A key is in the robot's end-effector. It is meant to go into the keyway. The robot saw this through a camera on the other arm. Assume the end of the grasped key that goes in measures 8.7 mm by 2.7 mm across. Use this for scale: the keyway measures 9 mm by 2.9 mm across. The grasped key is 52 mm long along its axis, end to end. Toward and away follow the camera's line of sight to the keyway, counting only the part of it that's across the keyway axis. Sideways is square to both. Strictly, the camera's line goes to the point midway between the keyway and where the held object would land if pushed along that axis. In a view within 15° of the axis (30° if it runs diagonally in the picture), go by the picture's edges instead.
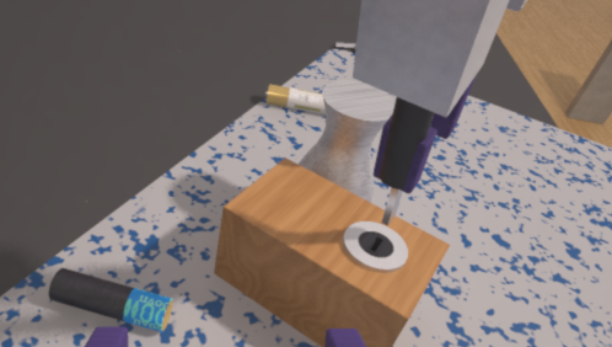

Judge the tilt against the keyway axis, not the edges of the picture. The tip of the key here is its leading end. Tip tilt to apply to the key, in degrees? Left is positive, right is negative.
+4°
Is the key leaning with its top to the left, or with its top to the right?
Top to the left
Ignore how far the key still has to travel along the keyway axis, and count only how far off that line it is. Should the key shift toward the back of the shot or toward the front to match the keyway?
Toward the front
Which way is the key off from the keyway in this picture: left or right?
right
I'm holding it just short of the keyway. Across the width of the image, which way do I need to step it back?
To the left.
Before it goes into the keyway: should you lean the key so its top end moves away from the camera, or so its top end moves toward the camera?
away
